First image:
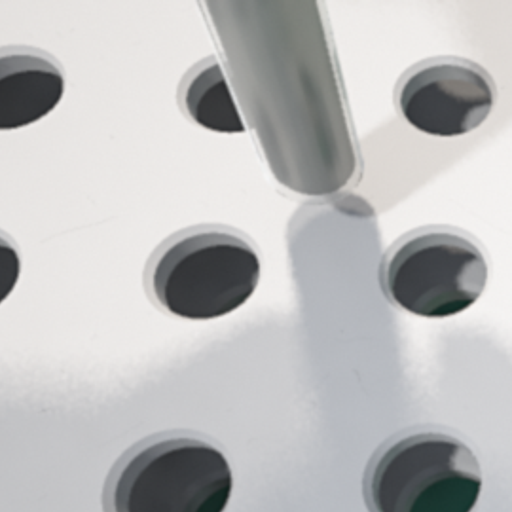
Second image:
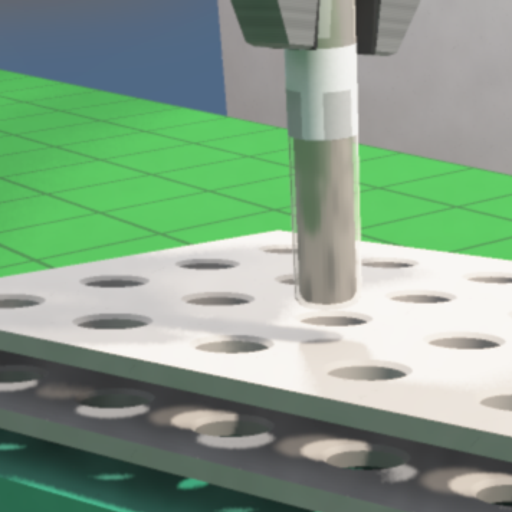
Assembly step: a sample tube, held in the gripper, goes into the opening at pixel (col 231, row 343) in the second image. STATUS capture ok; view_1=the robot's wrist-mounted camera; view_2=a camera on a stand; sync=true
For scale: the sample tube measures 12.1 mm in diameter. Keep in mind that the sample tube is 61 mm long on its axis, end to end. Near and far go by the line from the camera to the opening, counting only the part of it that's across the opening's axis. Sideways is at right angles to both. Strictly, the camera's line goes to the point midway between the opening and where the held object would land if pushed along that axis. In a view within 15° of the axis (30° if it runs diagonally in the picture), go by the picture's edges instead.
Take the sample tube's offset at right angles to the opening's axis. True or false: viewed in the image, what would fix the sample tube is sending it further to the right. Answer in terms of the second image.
False
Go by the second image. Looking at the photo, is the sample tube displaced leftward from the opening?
No
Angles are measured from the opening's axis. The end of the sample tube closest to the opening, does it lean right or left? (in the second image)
It leans right.
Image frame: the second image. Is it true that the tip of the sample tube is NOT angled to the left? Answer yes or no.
yes
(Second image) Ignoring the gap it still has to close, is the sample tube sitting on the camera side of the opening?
No
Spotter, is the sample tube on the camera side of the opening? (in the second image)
No
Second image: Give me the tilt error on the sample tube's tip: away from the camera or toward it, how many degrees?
Away from the camera, 7°
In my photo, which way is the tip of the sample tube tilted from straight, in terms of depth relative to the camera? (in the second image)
Away from the camera
